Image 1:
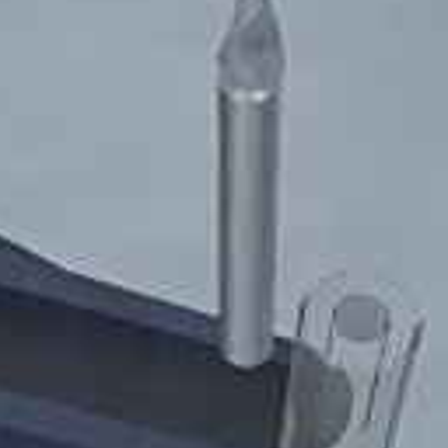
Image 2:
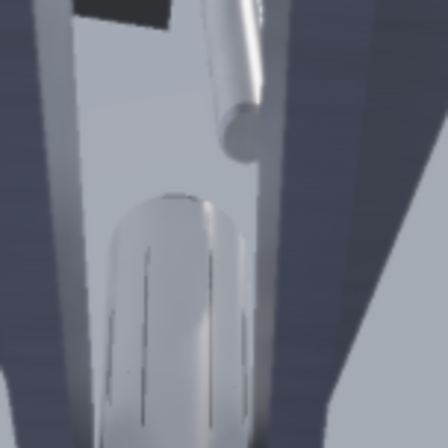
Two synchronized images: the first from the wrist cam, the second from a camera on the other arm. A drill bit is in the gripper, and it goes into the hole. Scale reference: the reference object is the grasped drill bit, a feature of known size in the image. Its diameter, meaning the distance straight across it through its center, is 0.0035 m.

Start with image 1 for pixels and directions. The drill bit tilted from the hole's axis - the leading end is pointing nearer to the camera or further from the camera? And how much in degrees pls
nearer, 5°
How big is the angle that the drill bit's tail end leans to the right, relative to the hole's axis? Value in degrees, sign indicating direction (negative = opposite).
-3
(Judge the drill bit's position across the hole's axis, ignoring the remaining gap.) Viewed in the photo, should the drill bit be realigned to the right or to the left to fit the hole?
Right
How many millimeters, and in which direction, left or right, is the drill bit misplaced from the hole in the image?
7.3 mm, left
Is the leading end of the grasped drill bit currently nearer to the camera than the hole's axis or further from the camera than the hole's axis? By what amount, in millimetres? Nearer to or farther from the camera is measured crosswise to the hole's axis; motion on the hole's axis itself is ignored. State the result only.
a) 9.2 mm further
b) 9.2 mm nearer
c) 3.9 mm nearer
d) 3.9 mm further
c
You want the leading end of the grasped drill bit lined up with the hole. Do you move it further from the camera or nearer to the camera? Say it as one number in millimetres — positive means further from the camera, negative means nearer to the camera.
3.9
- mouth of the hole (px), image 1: (361, 318)
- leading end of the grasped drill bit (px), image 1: (246, 348)
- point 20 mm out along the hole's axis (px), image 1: (398, 133)
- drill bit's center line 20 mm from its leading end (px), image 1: (249, 139)
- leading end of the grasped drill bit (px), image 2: (248, 137)
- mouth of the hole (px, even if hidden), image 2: (179, 260)
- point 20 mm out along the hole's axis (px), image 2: (181, 72)
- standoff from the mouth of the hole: 0.3 mm
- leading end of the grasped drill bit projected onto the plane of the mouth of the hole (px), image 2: (248, 140)
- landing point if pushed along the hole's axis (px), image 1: (246, 350)
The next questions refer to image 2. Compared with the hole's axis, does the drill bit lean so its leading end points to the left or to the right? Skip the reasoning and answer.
right
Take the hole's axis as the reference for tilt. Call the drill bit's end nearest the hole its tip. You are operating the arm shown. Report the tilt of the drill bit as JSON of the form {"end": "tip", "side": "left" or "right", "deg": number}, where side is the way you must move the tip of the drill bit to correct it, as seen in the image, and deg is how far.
{"end": "tip", "side": "left", "deg": 4}
